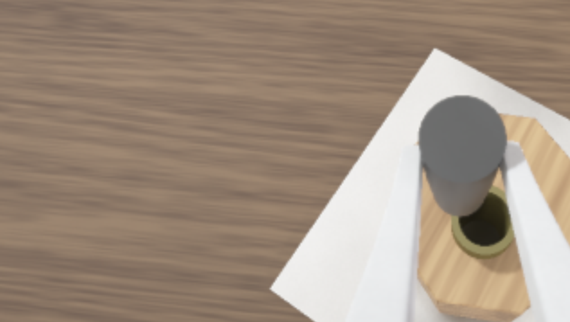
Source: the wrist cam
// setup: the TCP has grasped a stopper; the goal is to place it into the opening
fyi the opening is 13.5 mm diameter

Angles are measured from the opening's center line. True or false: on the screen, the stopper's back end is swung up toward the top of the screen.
False
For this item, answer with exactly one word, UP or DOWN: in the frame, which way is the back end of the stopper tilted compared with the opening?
DOWN
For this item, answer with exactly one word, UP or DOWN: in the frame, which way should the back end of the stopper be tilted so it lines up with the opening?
UP
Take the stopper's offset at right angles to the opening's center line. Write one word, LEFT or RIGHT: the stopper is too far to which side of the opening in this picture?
LEFT
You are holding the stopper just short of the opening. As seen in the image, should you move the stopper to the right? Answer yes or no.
Yes
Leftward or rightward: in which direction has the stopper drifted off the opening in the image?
Leftward
